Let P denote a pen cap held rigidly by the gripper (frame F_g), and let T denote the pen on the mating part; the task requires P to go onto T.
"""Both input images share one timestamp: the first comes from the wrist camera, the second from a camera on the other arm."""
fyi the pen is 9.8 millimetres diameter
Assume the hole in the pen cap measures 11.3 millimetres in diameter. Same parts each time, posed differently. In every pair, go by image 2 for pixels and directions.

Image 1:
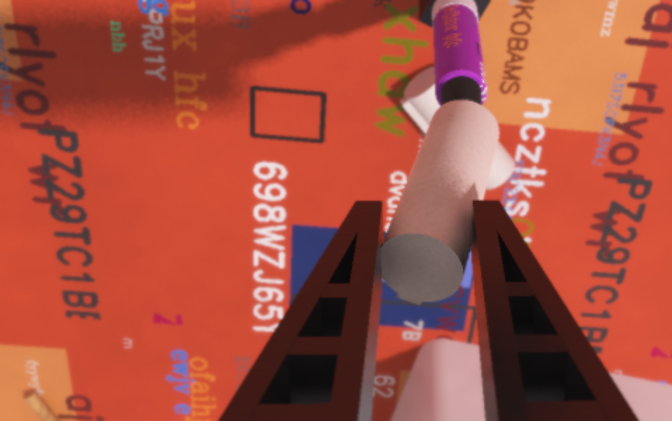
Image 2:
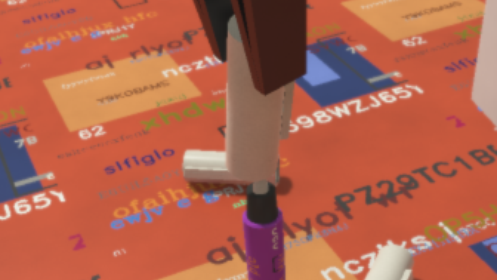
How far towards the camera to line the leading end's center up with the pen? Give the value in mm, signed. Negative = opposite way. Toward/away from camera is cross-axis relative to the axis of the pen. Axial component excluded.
-1.2
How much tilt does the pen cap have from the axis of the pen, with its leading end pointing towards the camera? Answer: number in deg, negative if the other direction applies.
-11

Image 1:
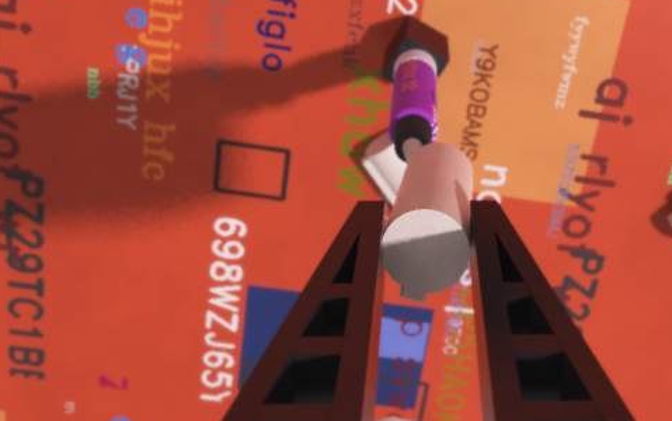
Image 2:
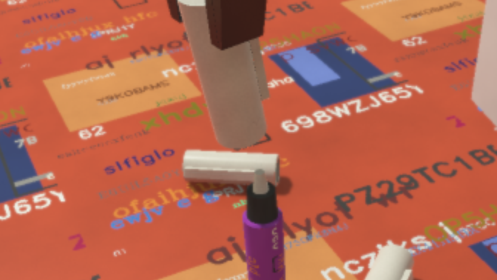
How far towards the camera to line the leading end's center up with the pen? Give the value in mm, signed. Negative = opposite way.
4.6
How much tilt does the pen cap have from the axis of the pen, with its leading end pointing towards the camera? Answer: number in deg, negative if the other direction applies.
-9
